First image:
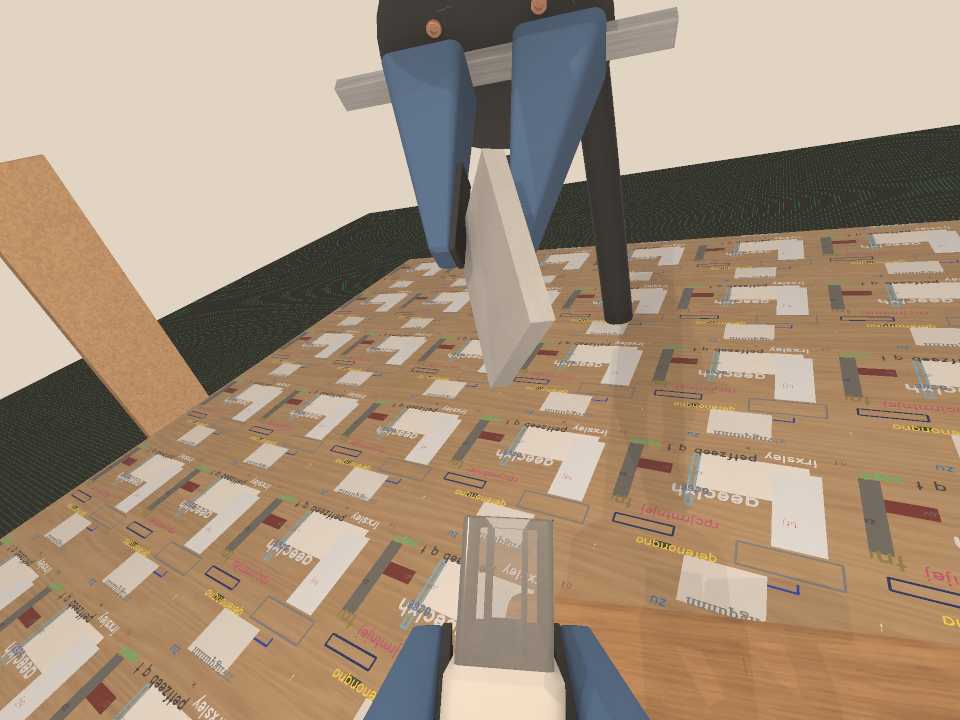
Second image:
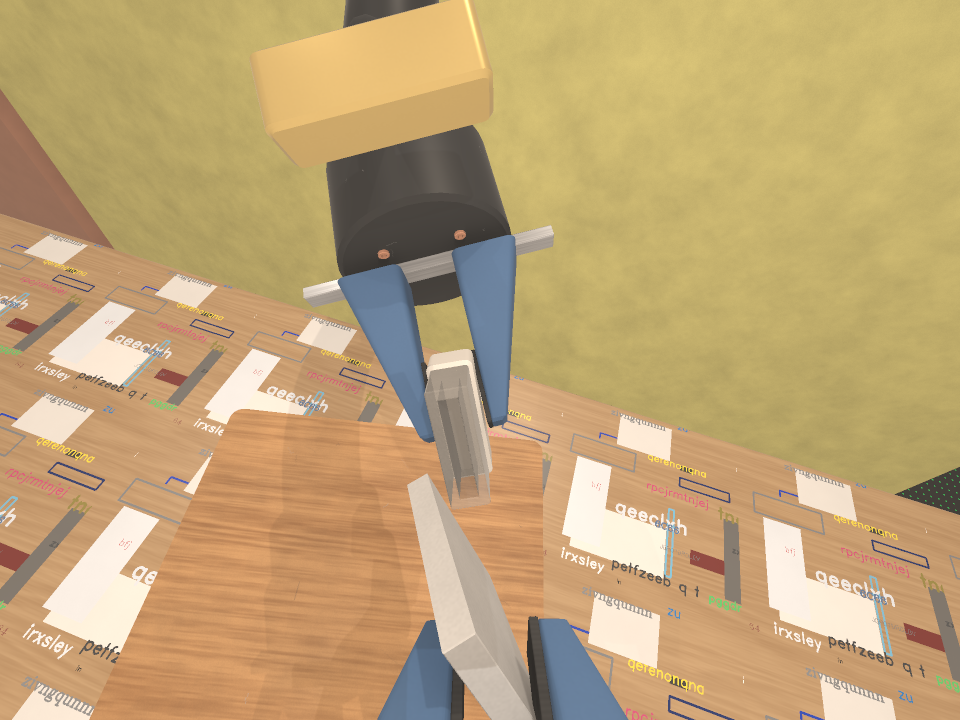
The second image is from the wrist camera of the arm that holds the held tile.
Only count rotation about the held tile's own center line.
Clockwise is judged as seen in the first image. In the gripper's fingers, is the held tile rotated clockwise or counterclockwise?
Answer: Clockwise
